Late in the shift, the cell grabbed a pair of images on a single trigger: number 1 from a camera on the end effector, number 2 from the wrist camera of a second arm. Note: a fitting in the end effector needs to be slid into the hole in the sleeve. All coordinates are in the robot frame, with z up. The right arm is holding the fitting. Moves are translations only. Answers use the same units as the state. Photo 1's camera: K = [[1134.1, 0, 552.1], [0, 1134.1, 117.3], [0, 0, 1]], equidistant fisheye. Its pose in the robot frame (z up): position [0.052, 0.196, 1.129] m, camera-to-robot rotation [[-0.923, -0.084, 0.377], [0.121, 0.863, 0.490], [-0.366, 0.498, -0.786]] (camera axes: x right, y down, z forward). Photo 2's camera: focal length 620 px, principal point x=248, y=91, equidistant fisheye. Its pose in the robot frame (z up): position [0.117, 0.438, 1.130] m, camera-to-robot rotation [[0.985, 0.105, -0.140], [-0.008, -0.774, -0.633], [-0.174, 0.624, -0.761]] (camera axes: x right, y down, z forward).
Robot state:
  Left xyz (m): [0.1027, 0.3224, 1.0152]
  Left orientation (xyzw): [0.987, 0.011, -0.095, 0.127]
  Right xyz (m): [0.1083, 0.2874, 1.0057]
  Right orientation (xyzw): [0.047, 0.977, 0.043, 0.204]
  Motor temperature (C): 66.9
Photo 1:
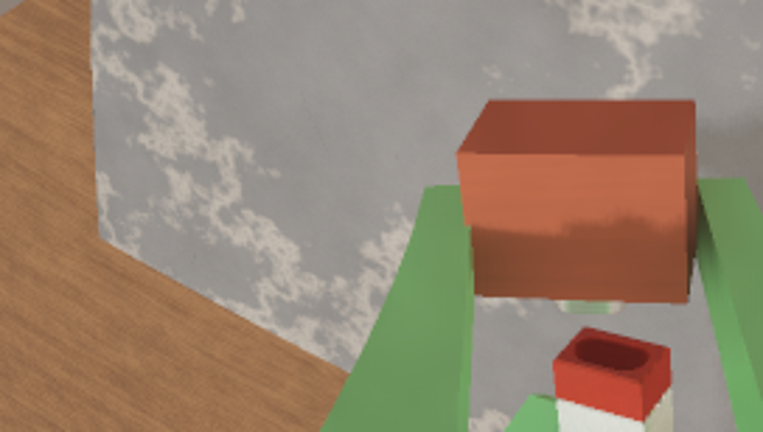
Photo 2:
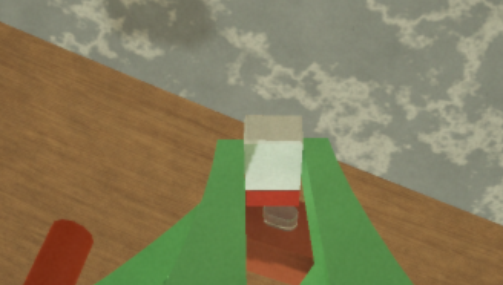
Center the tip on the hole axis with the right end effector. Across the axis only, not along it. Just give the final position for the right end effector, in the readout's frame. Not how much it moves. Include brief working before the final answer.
Now at [0.1083, 0.2874, 1.0057]
Move by [-0.0024, 0.0000, 0.0002]
x: 0.1083 - 0.0024 = 0.1059
y: 0.2874 + 0.0000 = 0.2874
z: 1.0057 + 0.0002 = 1.0059
So: [0.1059, 0.2874, 1.0059]

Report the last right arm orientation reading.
[0.047, 0.977, 0.043, 0.204]

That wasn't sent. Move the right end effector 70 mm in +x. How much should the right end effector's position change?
[0.0700, 0.0000, 0.0000]
